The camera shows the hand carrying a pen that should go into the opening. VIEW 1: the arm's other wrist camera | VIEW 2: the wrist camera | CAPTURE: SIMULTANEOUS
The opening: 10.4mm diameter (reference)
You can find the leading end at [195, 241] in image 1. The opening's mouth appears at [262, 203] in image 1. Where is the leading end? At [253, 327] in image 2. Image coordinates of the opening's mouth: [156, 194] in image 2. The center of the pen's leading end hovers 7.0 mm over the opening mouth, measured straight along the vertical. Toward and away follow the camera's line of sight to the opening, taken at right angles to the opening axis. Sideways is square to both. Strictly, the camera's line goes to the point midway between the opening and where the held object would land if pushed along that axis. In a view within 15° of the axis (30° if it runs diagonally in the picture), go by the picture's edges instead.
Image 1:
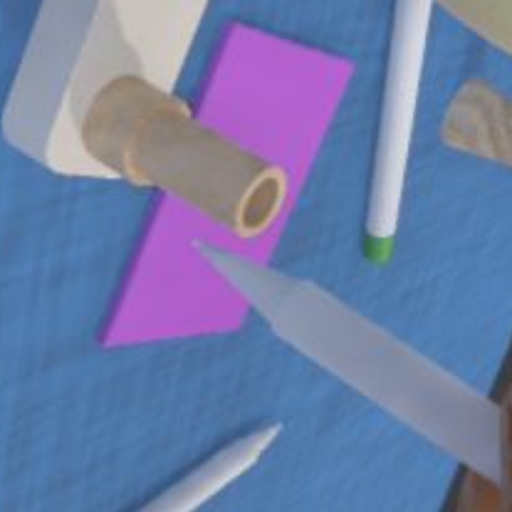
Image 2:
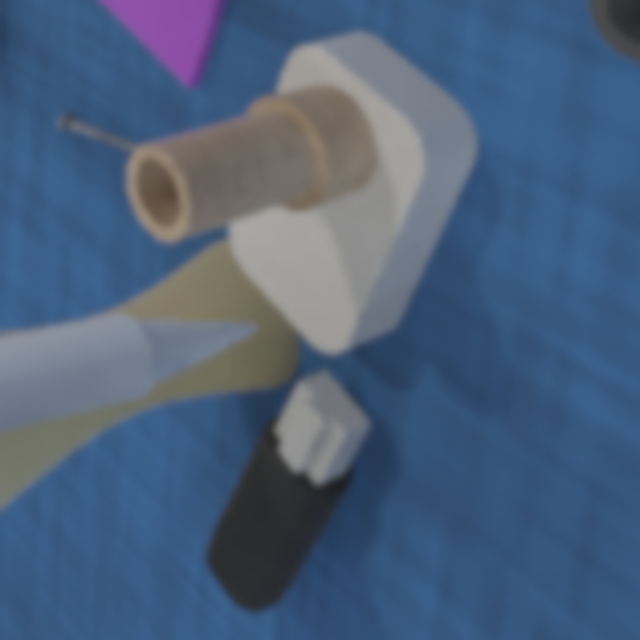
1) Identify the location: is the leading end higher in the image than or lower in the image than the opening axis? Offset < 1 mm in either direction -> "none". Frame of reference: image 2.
Lower

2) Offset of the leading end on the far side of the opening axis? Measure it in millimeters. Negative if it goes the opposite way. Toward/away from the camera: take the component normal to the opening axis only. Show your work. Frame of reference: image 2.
Image 2: leading end at [253, 327], opening at [156, 194]
Image 1: leading end at [195, 241], opening at [262, 203]
Let g be the gap along the axis, d the offset away from image 2's camera, and s the offset downward in image 2
s ≈ 21.1 mm
In image 2 it looks -6.4 mm out along the axis: 0.81 g + 0.58 d - 0.04 s = -6.4
In image 1 it looks 10.9 mm across the axis (down is positive): -0.94 d - 0.35 s = 10.9
Solving: g = 7.1 mm, d = -19.5 mm
=> -19.5

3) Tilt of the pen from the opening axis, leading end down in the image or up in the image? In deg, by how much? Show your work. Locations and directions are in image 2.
Leading end at [253, 327]
30 mm back along its center line: [62, 370]
If it were straight, that would be at [70, 400]
The difference has a component of 31.2 px up in the image
At about 8.94 px/mm, that's 31.2 / 8.94 = 3.5 mm
Its rear end leans asin(3.5 / 30) = 7° that way, so its leading end points down in the image
=> Down, 7°
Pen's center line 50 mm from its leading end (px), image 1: [448, 411]
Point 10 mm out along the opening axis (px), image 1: [303, 227]
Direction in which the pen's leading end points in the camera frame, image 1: [-0.81, -0.53, 0.26]
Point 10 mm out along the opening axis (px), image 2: [104, 210]
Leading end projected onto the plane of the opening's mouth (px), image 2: [292, 312]
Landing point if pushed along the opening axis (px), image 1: [163, 221]

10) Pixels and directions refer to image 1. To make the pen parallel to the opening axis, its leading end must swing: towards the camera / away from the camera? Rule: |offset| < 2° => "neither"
Away

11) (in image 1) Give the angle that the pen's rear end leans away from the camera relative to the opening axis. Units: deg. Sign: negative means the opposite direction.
6
